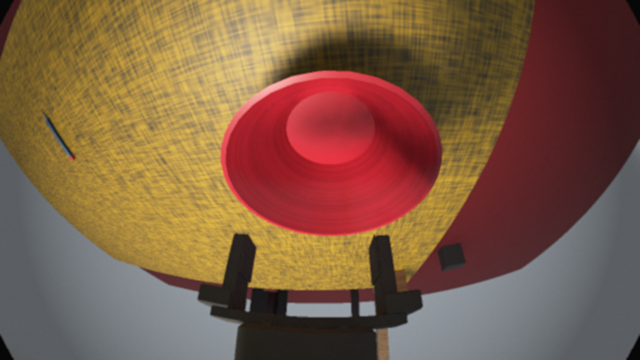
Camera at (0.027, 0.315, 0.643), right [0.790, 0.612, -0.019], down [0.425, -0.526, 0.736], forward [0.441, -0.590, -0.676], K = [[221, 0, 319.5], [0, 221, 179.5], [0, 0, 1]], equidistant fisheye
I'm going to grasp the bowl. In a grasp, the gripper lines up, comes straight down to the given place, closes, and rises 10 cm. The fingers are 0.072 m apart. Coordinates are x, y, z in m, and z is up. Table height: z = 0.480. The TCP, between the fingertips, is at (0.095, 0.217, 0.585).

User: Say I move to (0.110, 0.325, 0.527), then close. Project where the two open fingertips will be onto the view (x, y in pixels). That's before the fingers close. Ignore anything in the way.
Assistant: (386, 80) and (486, 94)

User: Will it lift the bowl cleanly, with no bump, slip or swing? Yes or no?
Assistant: No

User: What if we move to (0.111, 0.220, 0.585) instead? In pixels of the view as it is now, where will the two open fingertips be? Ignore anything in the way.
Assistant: (277, 247) and (391, 246)

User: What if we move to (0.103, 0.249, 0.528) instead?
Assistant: (299, 154) and (400, 154)
